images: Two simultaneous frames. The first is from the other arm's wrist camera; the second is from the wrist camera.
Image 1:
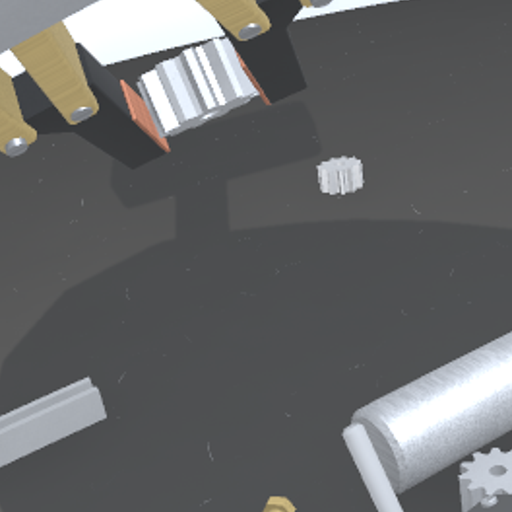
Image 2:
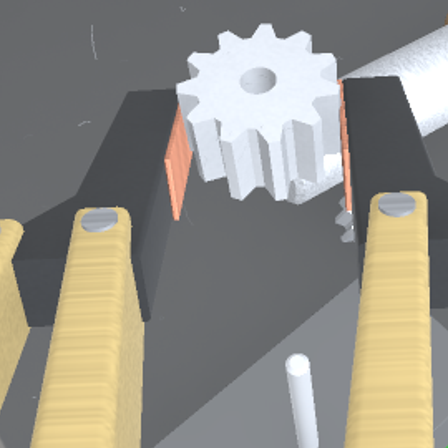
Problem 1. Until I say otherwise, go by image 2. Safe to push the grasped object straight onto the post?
Yes. It's lined up and straight, so slide it straight on.
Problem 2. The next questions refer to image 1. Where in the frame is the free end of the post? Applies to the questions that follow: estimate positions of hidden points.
[351, 426]
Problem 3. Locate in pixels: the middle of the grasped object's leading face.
[211, 114]
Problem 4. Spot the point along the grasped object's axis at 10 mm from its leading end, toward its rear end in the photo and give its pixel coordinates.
[194, 75]
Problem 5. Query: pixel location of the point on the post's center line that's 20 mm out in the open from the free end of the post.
[316, 350]
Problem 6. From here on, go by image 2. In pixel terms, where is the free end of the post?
[297, 362]
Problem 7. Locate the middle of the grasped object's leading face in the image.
[266, 139]
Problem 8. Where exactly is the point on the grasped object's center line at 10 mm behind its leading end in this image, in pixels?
[260, 98]
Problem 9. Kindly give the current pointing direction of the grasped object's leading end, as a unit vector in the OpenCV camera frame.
[0.08, 0.69, 0.72]
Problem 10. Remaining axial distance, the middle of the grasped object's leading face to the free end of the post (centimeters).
8.03 cm
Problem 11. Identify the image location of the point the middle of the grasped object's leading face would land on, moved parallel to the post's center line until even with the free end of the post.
[297, 361]
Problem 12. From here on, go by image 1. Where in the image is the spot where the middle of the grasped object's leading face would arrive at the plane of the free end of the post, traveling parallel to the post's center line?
[351, 426]
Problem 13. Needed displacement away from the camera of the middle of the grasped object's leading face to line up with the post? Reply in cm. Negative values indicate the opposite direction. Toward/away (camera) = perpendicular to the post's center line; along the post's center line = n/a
-0.01
